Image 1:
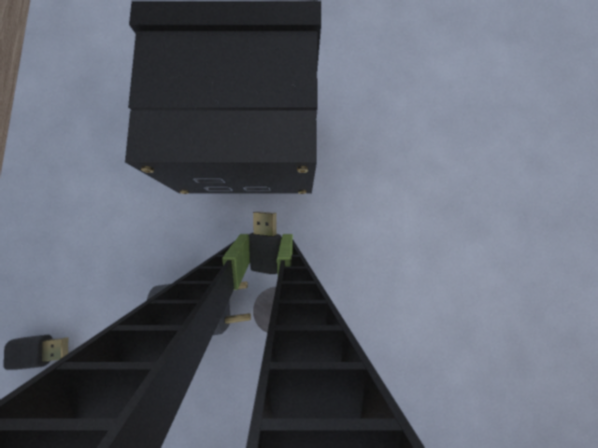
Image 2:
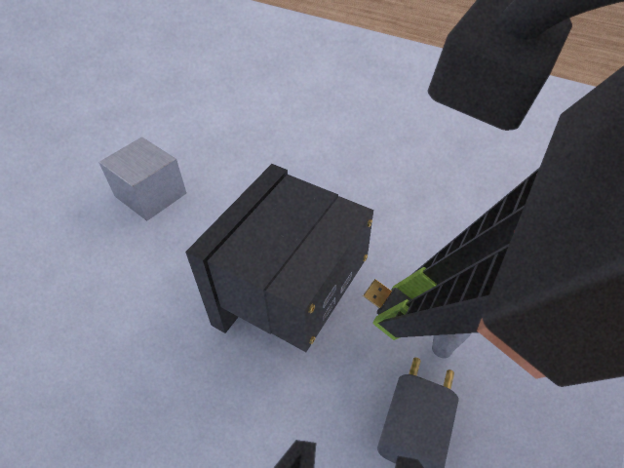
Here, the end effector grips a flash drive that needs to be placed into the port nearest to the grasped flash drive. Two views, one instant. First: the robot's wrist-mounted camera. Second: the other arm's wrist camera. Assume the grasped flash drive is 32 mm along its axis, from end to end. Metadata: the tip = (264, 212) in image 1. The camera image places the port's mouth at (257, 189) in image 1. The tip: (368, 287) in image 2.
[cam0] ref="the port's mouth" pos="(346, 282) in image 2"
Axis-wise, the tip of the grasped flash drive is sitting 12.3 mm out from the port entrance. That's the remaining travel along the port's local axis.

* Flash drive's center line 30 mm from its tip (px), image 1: (265, 266)
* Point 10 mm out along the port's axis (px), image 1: (256, 207)
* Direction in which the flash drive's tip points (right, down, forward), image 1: [0.02, -0.98, -0.22]
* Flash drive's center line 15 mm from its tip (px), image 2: (389, 303)
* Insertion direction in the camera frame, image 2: [-0.86, -0.38, 0.35]
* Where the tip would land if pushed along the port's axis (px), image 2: (349, 278)
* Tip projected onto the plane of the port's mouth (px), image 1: (265, 189)

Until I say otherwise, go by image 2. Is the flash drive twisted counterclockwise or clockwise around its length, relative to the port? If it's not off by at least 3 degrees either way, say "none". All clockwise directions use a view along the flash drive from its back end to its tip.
Counterclockwise

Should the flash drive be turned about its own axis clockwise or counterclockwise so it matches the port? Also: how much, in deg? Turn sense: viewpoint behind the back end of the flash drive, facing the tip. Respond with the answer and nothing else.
Clockwise, 22.1 degrees

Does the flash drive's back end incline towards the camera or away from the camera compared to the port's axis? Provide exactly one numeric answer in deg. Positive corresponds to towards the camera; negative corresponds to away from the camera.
-16.6

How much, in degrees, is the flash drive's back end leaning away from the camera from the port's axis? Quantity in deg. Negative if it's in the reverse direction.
+16.6

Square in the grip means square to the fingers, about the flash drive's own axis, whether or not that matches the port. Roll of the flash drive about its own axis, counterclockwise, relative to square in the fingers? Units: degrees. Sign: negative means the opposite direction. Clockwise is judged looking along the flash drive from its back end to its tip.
+22.3

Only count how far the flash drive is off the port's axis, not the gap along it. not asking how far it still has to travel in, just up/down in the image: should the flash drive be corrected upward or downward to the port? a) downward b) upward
a

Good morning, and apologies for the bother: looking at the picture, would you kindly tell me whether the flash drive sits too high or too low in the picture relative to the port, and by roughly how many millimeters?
Too high, by 3 mm

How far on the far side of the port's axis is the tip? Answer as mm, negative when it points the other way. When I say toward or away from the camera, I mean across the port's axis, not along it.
+3

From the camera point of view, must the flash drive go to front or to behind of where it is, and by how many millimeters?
To front, 3 mm
